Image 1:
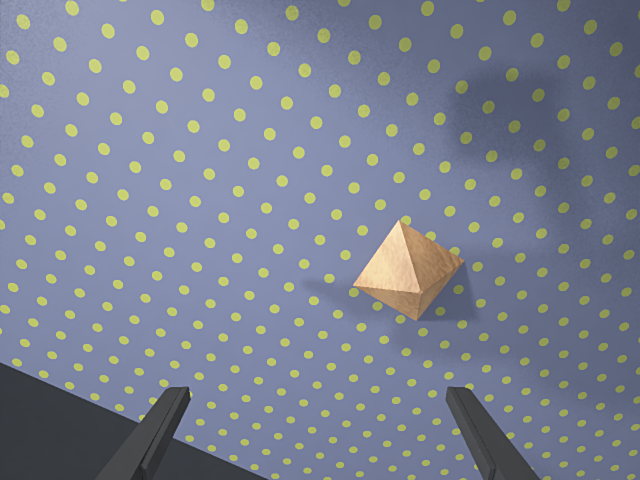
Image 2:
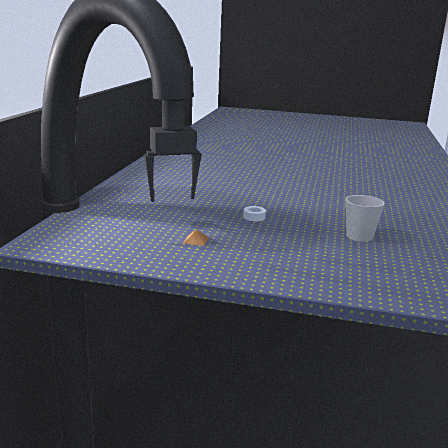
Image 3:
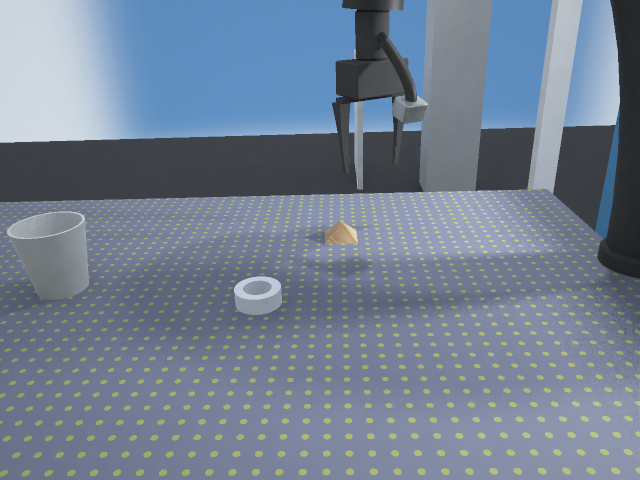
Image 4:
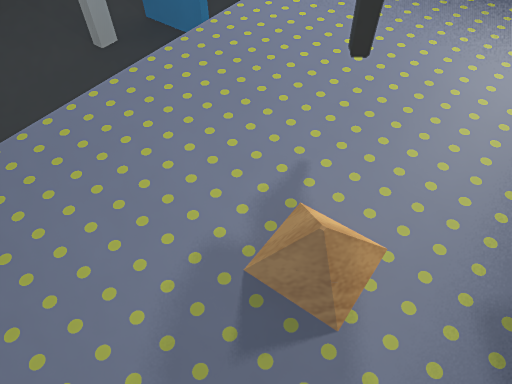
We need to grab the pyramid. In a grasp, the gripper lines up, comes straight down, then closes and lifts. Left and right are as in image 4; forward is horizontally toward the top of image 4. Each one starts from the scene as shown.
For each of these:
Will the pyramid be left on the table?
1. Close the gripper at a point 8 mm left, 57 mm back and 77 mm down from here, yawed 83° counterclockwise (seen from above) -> Yes
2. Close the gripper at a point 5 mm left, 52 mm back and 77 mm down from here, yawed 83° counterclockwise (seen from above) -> Yes
